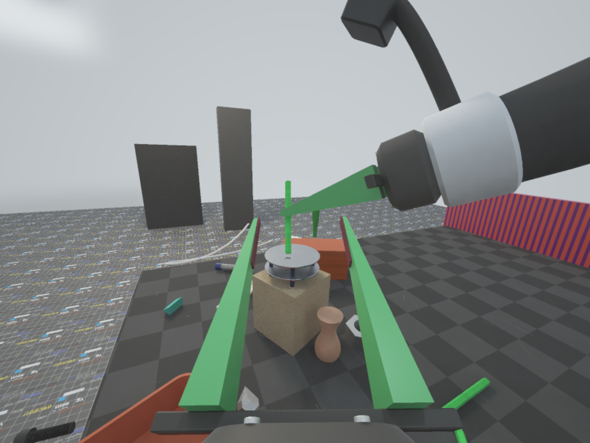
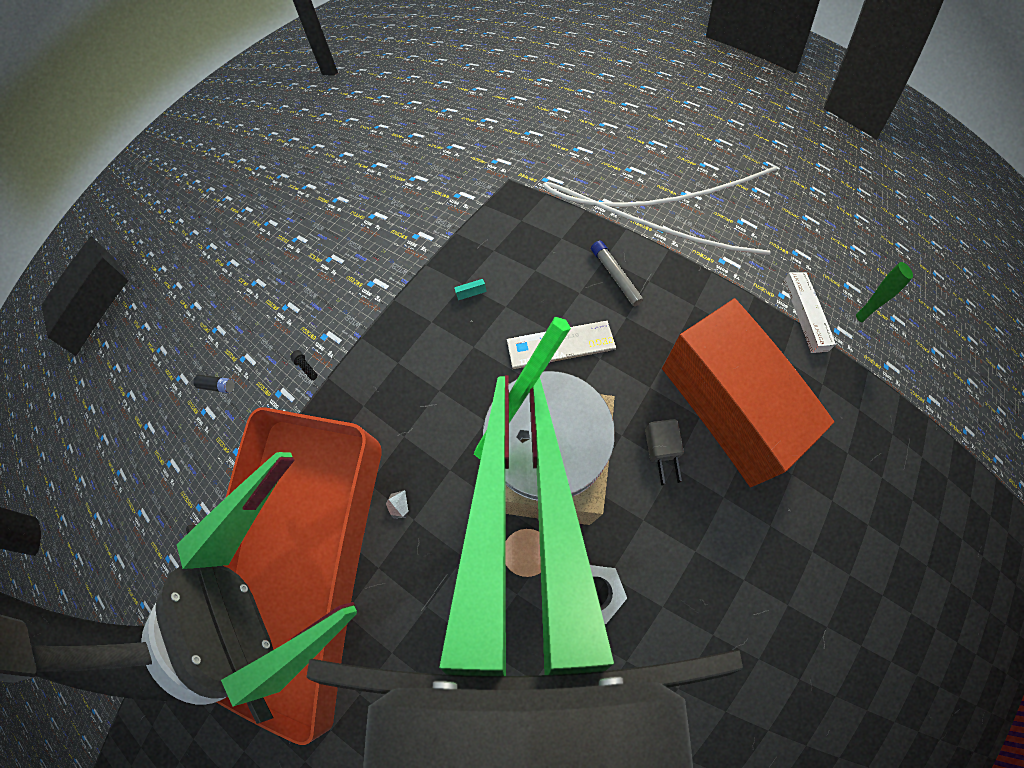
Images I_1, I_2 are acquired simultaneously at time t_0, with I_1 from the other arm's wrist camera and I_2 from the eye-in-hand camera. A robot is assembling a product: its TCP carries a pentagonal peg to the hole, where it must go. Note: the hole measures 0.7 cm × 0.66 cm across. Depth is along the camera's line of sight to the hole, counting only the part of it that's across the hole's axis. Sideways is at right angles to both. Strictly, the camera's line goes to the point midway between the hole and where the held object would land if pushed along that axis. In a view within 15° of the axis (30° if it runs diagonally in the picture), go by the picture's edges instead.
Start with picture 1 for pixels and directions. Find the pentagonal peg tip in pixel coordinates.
(288,253)
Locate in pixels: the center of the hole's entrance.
(288,258)
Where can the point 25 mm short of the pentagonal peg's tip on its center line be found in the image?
(288,230)
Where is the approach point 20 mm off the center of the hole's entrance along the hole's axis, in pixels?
(288,242)
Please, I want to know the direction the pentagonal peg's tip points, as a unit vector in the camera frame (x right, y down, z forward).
[0.01, 0.96, -0.28]
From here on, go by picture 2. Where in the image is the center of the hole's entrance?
(523,435)
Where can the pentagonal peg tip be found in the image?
(480,453)
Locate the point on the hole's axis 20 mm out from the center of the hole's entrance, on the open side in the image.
(521,423)
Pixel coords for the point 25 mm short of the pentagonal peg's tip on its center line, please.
(499,422)
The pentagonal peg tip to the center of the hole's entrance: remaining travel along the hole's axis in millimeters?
16 mm
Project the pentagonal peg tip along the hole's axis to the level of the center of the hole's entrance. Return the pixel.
(485,461)
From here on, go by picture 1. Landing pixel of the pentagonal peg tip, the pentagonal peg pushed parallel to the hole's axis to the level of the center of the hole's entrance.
(288,267)
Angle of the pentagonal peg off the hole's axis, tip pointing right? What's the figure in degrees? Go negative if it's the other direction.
1
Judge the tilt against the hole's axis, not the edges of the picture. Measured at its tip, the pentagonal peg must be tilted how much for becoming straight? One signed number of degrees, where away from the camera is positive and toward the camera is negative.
+33°
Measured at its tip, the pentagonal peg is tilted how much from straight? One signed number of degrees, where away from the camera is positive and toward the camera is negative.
-33°
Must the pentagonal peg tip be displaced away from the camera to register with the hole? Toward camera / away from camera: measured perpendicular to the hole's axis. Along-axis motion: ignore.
Yes
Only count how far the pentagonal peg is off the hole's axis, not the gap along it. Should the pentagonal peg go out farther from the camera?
Yes
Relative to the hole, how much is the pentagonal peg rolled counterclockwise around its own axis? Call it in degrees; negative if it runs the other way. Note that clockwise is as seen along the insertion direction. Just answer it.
10
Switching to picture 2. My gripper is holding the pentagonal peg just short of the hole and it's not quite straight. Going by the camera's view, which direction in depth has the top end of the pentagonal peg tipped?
Away from the camera
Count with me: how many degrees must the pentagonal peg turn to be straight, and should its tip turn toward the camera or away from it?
9 degrees, away from the camera.
